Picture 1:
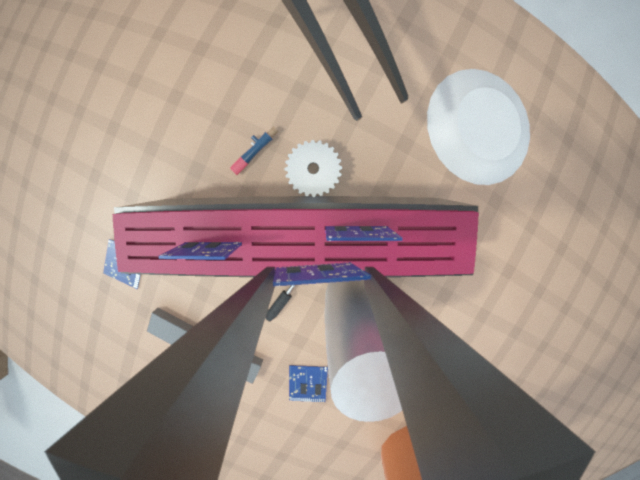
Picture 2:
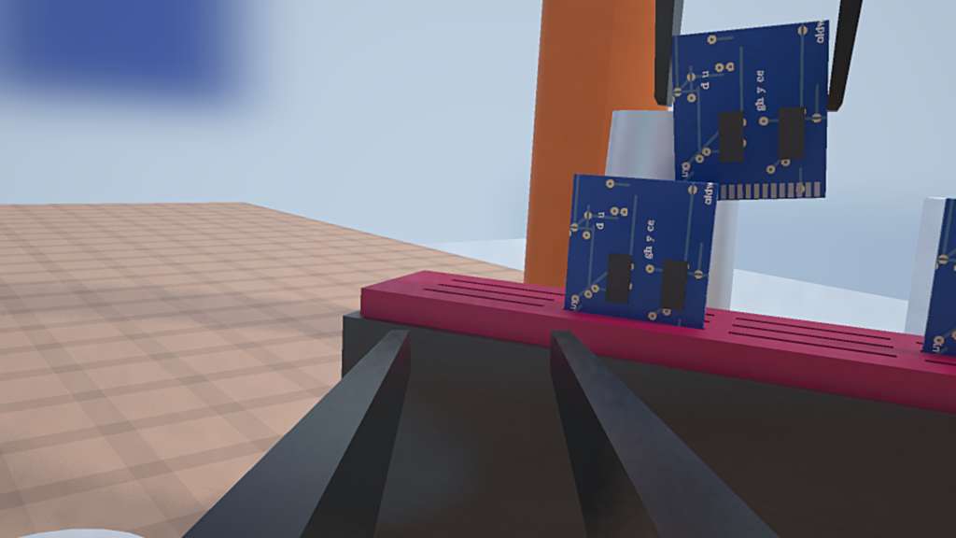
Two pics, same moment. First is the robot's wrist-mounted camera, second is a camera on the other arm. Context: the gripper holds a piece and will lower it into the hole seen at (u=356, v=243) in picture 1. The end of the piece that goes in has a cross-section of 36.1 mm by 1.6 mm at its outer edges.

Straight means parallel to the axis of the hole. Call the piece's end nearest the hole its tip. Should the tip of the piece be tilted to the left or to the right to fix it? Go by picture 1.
The tip should be tilted to the right.
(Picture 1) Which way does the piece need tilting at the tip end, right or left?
Right
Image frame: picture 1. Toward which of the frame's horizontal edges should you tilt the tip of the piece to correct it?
Toward the top edge
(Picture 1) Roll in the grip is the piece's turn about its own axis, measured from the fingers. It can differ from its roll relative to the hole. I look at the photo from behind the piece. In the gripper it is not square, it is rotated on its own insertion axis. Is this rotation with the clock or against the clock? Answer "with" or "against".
against
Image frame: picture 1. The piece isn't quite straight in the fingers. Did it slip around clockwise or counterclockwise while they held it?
It slipped around counterclockwise, 3 degrees.
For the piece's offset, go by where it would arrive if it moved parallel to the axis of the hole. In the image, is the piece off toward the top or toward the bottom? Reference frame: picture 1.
Bottom
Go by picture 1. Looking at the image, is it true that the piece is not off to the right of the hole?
Yes
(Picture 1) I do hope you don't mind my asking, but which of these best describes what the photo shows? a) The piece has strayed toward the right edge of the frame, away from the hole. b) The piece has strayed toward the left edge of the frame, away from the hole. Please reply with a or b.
b
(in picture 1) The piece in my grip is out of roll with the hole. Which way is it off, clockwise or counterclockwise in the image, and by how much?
Counterclockwise, by 3°.
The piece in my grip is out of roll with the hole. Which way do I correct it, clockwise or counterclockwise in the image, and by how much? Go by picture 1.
Clockwise, by 3°.
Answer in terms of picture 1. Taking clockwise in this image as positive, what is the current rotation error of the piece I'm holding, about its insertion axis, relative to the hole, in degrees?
-3°
